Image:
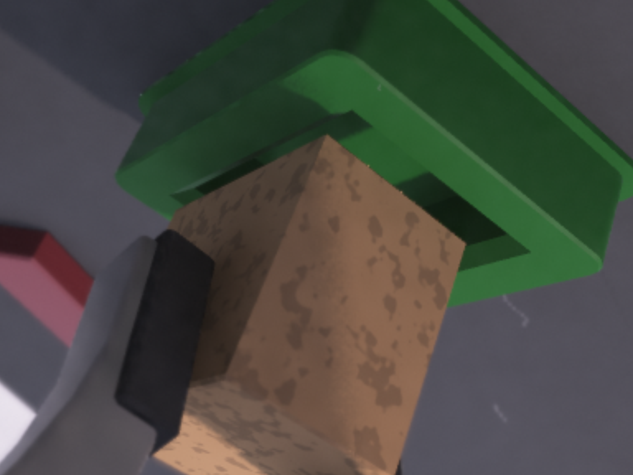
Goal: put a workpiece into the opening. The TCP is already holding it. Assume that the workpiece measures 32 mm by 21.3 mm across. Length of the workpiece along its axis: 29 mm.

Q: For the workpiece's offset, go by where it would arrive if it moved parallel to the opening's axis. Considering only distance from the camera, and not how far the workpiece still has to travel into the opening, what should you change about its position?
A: Move it farther from the camera

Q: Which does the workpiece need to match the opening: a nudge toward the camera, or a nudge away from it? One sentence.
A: It needs a nudge away from the camera.

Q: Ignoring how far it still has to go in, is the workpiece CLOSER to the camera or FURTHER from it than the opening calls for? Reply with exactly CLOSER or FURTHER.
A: CLOSER

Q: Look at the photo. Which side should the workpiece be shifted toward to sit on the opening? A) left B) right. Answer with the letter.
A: B

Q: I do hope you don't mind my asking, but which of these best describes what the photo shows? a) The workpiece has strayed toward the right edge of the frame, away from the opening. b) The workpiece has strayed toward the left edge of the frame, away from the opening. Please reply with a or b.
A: b

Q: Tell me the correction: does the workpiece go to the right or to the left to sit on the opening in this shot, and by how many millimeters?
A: To the right, 2.7 millimeters

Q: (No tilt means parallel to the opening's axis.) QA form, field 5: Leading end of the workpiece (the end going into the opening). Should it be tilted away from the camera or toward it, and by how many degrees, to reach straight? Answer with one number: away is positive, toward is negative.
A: -1.9°

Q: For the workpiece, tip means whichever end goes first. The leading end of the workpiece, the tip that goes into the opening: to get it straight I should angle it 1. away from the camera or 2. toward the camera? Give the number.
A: 2
